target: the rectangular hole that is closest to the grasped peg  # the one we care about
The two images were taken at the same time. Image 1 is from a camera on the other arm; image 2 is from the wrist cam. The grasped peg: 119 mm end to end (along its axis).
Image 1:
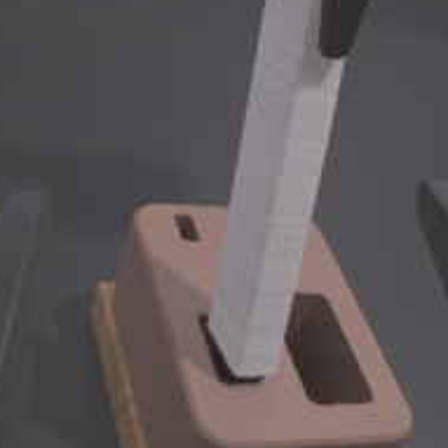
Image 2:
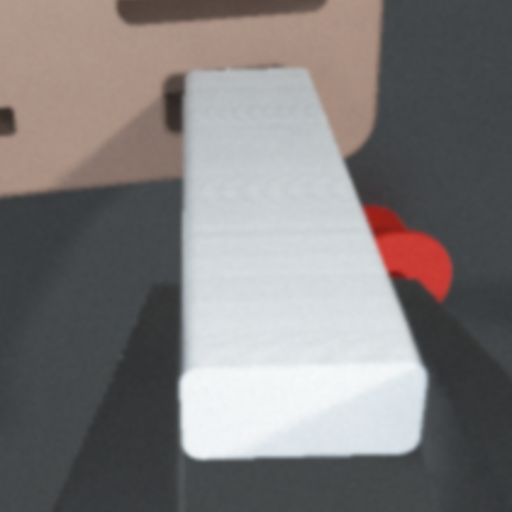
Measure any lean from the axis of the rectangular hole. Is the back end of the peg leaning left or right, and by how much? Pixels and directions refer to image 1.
Left, 9°

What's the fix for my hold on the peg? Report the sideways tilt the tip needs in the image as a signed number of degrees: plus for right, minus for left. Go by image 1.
-9°

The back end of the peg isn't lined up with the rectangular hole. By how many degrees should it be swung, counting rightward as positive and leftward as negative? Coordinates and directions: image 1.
+9°

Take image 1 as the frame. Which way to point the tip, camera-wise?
Away from the camera.

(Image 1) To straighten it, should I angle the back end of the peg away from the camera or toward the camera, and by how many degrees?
Toward the camera, 9 degrees

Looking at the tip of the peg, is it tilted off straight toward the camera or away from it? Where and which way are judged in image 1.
Toward

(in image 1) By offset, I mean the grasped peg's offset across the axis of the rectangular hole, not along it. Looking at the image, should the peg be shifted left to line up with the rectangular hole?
Yes

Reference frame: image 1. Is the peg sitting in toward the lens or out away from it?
in

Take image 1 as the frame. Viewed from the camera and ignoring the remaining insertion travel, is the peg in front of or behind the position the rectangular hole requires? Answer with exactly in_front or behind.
in_front
